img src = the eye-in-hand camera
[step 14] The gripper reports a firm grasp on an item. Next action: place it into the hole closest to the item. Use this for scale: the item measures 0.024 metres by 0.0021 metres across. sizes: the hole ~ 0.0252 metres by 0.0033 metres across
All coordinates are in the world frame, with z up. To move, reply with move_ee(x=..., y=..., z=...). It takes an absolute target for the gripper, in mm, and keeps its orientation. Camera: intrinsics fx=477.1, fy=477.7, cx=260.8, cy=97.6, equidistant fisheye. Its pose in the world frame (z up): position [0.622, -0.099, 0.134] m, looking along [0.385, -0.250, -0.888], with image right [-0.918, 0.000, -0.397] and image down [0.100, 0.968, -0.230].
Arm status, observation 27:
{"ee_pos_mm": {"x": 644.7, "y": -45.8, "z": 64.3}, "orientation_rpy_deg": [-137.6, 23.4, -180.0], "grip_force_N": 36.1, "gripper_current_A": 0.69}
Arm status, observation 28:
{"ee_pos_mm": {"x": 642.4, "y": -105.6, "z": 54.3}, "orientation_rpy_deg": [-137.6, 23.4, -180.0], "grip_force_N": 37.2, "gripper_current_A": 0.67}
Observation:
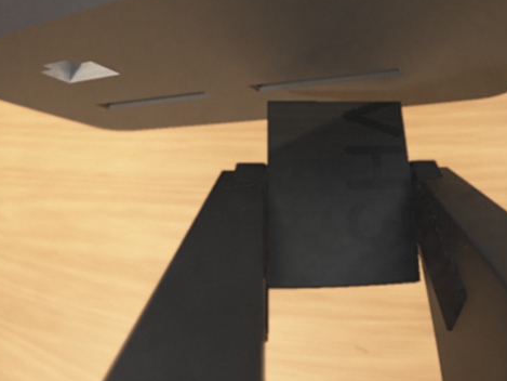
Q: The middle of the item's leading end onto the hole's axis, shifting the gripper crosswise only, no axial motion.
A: move_ee(x=642.5, y=-105.6, z=59.8)

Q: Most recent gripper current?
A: 0.67 A

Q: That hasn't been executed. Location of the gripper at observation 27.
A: {"x": 644.7, "y": -45.8, "z": 64.3}

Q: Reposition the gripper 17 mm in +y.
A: move_ee(x=642.4, y=-88.6, z=54.3)
